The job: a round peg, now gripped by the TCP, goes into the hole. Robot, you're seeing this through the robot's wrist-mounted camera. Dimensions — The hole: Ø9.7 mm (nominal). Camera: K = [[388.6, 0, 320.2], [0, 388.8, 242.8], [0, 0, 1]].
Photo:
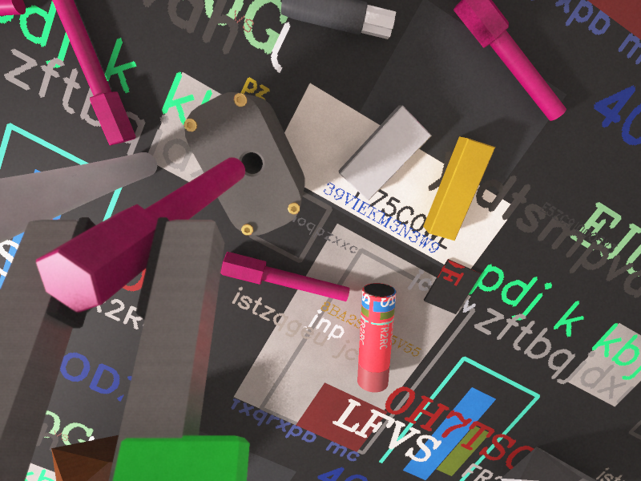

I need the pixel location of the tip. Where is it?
[234, 169]
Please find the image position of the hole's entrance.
[251, 163]
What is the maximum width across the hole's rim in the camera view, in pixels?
22 px
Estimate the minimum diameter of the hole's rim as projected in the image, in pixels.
21 px
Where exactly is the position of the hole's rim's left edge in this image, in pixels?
[240, 163]
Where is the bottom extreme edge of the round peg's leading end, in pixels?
[235, 180]
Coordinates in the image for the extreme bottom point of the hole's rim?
[252, 174]
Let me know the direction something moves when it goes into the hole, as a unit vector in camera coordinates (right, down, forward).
[0.00, -0.32, 0.95]
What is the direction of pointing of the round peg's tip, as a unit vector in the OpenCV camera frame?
[0.25, -0.46, 0.85]
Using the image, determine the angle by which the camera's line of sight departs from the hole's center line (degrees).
12 degrees
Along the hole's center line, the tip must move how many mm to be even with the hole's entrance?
Can't tell exactly from nearly end-on: probably 15 to 34 mm. A look from the side would settle it.
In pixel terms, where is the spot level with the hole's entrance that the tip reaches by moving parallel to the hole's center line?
[246, 160]
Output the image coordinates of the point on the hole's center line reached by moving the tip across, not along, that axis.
[239, 172]
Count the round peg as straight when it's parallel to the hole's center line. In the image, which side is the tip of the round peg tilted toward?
Right
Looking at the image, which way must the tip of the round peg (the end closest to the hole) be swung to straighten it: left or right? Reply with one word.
left
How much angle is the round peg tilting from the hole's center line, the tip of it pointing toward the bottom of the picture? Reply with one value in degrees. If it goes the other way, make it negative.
-9
